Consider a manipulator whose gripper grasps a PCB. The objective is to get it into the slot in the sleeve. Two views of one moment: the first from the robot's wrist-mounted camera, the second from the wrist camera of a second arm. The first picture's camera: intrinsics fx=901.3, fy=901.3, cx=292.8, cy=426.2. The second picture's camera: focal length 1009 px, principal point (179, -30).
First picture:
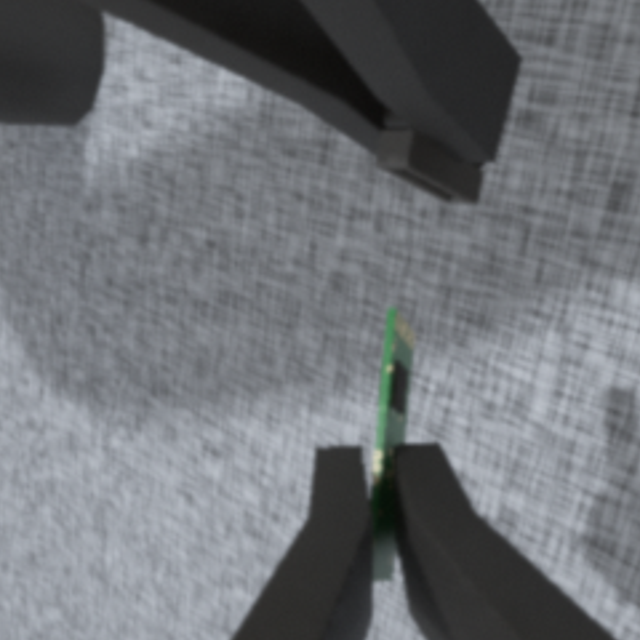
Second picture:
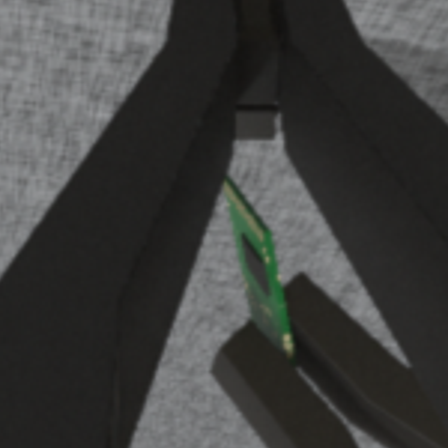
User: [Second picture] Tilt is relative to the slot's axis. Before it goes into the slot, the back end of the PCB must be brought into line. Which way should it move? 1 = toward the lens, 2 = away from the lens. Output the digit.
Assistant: 2
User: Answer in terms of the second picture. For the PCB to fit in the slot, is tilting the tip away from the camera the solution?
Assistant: No
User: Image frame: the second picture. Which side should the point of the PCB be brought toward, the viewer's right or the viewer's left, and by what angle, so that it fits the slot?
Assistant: The viewer's right, 11°
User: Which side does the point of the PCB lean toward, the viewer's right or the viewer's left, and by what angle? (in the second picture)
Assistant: The viewer's left, 11°
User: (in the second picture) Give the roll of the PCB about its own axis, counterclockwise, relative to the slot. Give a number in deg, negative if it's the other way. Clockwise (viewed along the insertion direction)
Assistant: -22
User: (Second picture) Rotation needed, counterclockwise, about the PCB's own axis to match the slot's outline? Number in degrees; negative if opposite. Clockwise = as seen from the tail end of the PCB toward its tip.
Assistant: +22
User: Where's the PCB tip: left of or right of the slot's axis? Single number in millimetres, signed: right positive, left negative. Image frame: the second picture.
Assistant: +0.3
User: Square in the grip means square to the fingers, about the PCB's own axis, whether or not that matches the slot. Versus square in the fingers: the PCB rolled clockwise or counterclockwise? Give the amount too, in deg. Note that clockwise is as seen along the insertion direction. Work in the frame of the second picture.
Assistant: 17° counterclockwise
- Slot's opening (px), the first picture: (428, 186)
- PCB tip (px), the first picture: (402, 320)
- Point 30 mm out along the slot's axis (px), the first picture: (399, 330)
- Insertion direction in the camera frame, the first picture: [0.19, -0.98, -0.06]
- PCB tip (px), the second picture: (245, 201)
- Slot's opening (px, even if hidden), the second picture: (248, 93)
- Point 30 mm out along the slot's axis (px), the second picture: (243, 208)
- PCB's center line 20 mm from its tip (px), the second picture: (259, 273)
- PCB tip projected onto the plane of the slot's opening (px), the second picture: (250, 93)
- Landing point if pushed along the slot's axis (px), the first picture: (429, 186)
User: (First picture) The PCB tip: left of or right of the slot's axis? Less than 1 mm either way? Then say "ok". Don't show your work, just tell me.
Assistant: ok
